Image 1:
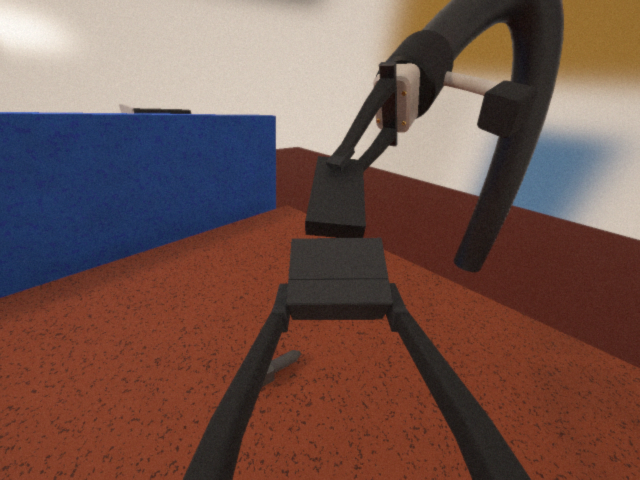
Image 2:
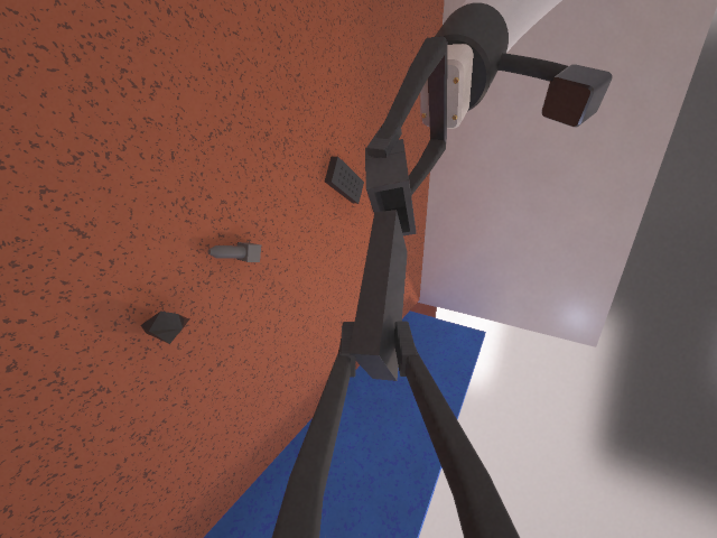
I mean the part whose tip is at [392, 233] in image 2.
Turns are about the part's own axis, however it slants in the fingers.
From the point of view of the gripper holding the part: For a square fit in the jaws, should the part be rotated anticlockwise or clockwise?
clockwise
